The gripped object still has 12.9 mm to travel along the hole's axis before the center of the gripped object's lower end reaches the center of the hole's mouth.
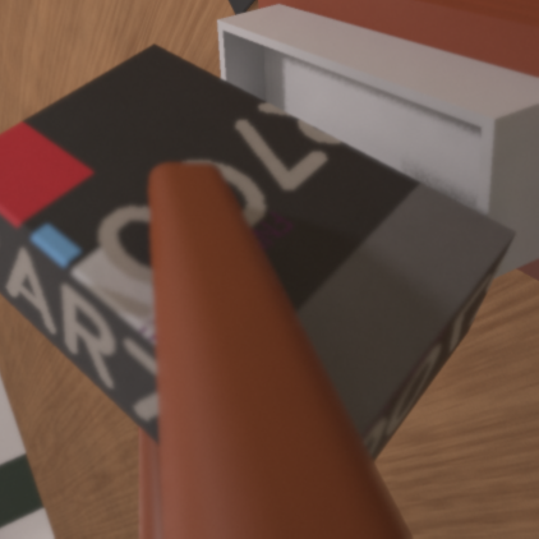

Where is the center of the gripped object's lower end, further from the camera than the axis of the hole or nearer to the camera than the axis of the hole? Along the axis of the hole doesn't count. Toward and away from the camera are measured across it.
nearer

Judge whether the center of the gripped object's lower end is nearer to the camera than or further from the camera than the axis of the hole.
nearer

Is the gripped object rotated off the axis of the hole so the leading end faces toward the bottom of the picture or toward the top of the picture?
up

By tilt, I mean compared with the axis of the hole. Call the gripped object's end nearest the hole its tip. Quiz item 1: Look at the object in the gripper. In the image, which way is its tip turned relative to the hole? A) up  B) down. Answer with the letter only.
A

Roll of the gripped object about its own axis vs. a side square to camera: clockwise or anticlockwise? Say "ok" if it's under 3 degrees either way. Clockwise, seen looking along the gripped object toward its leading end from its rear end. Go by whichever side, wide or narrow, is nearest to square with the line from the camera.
anticlockwise

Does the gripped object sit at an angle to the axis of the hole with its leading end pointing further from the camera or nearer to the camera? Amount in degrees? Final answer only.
further, 12 degrees

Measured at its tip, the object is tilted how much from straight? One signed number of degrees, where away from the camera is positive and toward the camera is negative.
+12°

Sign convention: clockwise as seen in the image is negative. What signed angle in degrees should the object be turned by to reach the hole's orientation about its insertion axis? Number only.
17

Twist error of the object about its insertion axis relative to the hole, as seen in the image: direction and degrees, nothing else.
clockwise 17°

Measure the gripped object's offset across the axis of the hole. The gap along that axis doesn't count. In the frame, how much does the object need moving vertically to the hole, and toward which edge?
5 mm, toward the top edge

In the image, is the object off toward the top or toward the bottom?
Bottom

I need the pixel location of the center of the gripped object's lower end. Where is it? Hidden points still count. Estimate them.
[297, 171]

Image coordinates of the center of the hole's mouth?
[324, 126]

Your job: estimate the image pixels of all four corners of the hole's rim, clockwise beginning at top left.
[222, 29], [481, 127], [472, 266], [228, 126]

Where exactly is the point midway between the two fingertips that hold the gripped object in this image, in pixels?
[176, 251]

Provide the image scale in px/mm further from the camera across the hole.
3.6

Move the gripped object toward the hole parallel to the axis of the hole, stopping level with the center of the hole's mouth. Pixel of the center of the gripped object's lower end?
[364, 147]
